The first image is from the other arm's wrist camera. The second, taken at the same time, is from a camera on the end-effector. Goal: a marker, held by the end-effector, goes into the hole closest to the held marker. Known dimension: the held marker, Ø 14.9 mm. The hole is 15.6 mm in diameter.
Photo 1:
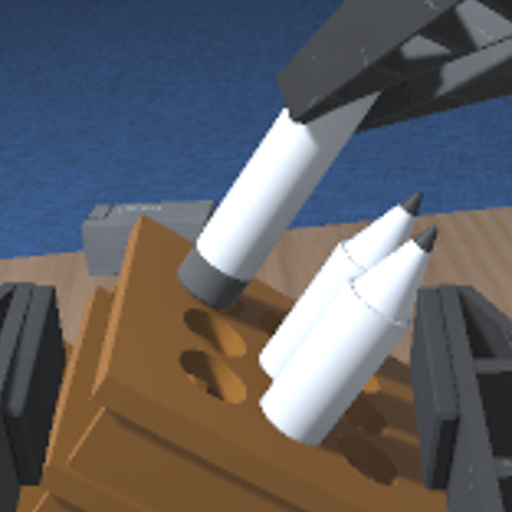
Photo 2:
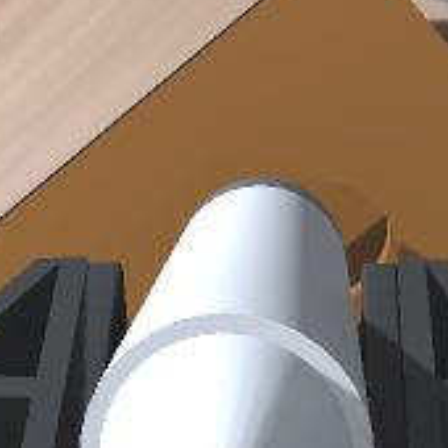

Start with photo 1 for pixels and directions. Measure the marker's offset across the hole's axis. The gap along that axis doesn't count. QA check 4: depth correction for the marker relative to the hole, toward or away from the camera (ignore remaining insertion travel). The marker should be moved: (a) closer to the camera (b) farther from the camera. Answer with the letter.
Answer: b
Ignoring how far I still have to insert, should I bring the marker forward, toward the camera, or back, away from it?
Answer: I should bring it back.
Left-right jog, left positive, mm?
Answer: -2.9 mm
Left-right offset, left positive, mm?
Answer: 2.9 mm
